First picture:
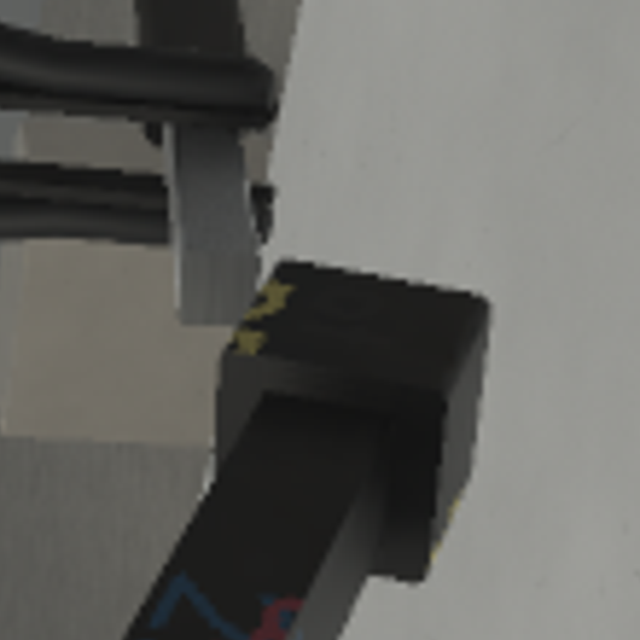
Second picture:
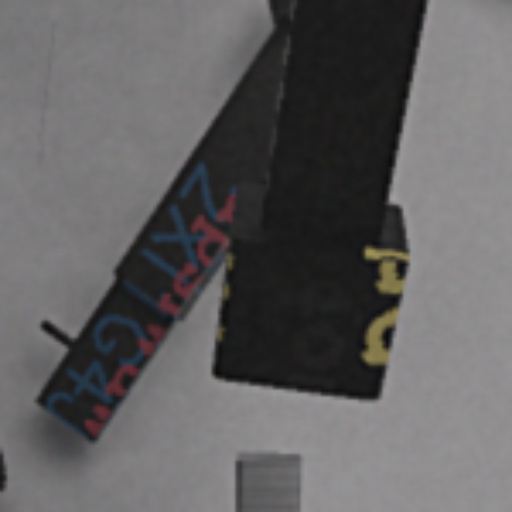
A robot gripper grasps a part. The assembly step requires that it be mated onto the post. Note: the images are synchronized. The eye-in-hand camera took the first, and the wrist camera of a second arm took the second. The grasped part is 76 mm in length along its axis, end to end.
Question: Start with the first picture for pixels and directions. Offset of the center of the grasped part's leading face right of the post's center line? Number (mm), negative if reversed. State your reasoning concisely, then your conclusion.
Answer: Leading end at (375, 371), post at (219, 289)
Gap along the axis ≈ 8.2 mm
Pushed straight on, it lands at (364, 325)
Its miss has a component of 136.3 px right
Scale that way ≈ 13.51 px/mm
Offset = 136.3 / 13.51 = 10.1 mm
Answer: 10.1
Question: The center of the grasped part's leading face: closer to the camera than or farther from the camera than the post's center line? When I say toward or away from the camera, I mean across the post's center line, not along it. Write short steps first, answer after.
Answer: The first picture: leading end at (375, 371), post at (219, 289)
The second picture: leading end at (296, 357), post at (269, 457)
Let g be the gap along the axis, d the offset away from the first picture's camera, and s the offset to the right in the first picture
s ≈ 10.1 mm
In the first picture it looks 7.2 mm out along the axis: 0.39 g + 0.92 d - 0.06 s = 7.2
In the second picture it looks 9.5 mm out along the axis: 0.99 g + 0.03 d + 0.12 s = 9.5
Solving: g = 8.2 mm, d = 5.0 mm
Answer: farther
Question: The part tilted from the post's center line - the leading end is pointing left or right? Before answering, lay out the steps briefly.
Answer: Leading end at (375, 371)
30 mm back along its center line: (254, 605)
If it were straight, that would be at (421, 572)
The difference has a component of 170.8 px left
At about 15.92 px/mm, that's 170.8 / 15.92 = 10.7 mm
Its rear end leans asin(10.7 / 30) = 21° that way, so its leading end points right
Answer: right
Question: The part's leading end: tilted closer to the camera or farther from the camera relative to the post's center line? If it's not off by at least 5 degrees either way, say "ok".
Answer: ok
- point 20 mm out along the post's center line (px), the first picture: (233, 405)
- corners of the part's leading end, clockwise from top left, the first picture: (275, 254), (495, 294), (471, 485), (263, 443)
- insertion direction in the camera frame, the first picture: [-0.01, -0.55, 0.84]
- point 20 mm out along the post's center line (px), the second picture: (274, 227)
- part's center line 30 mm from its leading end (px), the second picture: (353, 29)
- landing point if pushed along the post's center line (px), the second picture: (293, 442)
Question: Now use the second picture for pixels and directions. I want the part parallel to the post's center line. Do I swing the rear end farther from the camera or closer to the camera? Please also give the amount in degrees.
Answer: farther, 20 degrees
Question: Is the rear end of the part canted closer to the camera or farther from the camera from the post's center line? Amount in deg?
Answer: closer, 20 degrees
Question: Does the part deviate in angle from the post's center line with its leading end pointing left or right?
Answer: left
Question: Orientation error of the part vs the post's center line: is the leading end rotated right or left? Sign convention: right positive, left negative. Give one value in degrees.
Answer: -8
